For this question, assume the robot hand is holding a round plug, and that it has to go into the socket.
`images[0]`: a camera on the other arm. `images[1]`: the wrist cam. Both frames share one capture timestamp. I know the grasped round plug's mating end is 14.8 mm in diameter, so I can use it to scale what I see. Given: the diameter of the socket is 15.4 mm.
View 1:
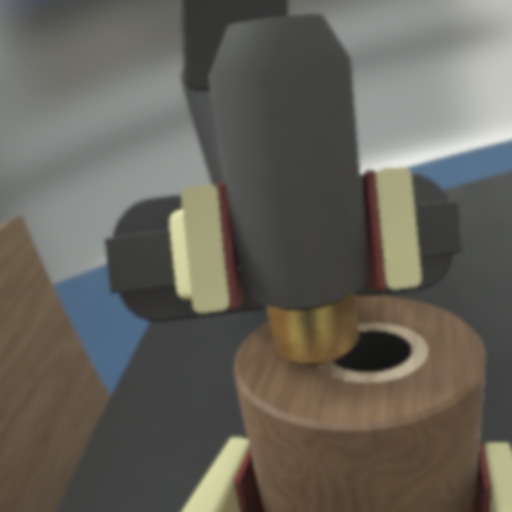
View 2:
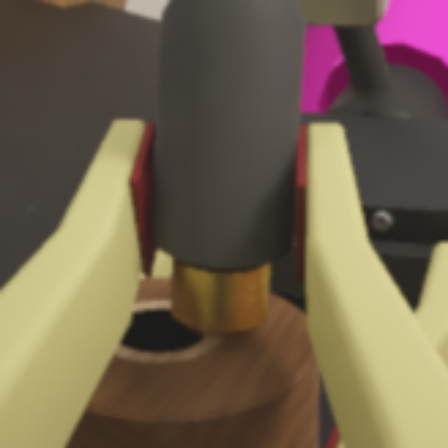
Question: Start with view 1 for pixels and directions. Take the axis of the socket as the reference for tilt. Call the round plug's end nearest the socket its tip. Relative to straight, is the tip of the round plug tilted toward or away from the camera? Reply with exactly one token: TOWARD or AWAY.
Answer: AWAY
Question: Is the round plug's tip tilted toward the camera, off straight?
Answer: No.
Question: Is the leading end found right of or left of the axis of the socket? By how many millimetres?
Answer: 9 mm left
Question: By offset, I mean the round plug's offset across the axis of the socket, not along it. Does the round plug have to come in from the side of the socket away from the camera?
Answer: No
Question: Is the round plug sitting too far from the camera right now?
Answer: No
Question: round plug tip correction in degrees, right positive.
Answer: -3
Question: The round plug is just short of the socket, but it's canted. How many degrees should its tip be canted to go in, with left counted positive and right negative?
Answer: +3°
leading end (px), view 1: [318, 349]
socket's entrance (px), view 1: [370, 350]
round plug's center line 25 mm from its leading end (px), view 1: [297, 213]
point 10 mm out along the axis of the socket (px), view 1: [367, 300]
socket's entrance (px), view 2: [159, 329]
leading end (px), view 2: [218, 322]
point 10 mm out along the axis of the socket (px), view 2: [156, 273]
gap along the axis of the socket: 2 mm
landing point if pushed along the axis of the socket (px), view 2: [218, 332]
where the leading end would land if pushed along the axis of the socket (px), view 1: [319, 357]
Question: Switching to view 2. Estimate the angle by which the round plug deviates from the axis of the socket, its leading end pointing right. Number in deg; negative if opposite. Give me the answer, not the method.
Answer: -4
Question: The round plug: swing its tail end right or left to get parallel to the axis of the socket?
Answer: left
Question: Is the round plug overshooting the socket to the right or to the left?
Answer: right
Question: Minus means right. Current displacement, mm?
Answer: -9 mm
